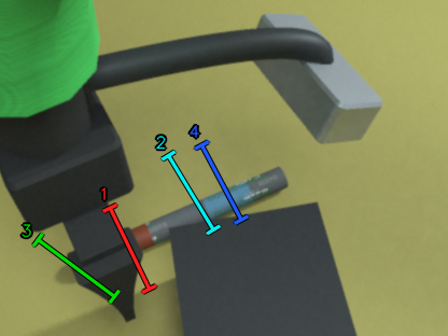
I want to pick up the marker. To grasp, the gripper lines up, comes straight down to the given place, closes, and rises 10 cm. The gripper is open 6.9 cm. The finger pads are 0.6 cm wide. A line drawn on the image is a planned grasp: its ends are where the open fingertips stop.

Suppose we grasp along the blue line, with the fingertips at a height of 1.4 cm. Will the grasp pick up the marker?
No
